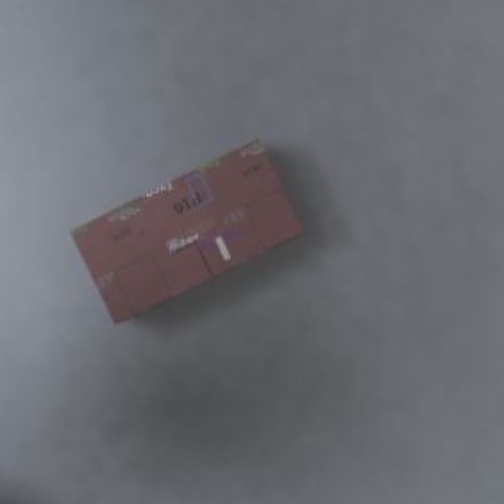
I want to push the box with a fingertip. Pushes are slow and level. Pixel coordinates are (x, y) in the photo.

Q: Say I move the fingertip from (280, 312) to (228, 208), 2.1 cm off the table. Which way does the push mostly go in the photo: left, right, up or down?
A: up

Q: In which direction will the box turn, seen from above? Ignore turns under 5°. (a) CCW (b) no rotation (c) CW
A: a
